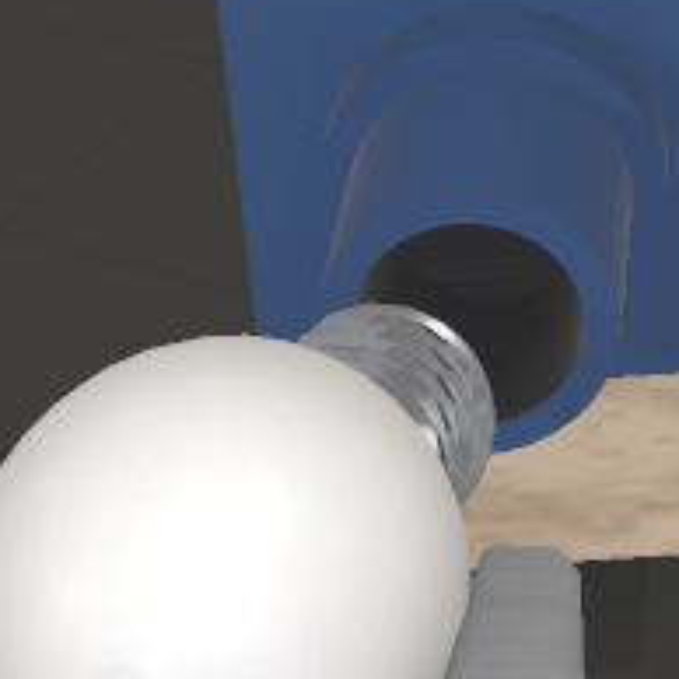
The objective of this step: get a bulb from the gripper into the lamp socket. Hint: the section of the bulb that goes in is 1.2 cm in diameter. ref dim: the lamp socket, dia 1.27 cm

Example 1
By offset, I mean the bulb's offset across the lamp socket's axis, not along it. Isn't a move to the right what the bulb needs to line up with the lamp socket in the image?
Yes

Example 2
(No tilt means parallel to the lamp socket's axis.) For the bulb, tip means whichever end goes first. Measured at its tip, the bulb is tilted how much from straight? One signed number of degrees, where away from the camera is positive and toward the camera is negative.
+17°

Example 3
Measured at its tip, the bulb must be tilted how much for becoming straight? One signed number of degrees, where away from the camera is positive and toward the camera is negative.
-17°

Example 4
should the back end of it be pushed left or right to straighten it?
right

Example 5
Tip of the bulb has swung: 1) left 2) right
2
